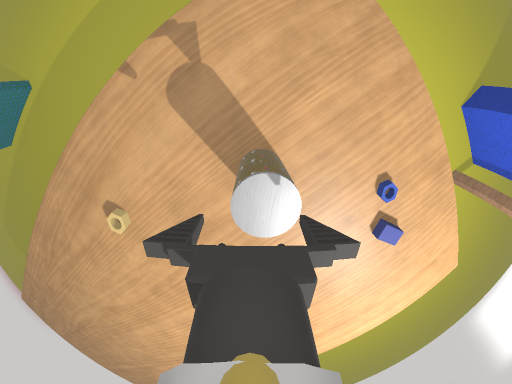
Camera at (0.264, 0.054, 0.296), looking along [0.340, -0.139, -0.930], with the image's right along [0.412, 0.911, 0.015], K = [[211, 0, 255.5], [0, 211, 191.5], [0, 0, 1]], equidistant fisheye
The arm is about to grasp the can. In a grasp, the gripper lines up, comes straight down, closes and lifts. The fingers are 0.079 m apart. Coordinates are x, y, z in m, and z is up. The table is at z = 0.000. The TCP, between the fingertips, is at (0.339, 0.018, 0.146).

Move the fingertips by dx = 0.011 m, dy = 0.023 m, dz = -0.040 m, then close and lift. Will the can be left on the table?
Yes.

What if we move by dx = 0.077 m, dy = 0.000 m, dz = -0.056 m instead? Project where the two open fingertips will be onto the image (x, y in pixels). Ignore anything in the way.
(246, 247) and (310, 246)

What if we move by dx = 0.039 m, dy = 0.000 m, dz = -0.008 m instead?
(226, 247) and (310, 246)

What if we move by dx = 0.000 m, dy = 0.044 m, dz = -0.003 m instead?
(252, 196) and (345, 196)

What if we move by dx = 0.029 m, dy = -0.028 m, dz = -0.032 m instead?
(201, 234) and (277, 235)

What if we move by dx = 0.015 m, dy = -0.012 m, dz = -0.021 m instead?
(206, 224) and (289, 225)

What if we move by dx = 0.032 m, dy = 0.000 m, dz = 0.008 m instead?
(221, 253) and (312, 252)

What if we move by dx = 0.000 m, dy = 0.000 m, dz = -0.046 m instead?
(213, 196) and (290, 197)

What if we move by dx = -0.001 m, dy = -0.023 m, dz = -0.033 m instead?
(190, 210) and (270, 211)
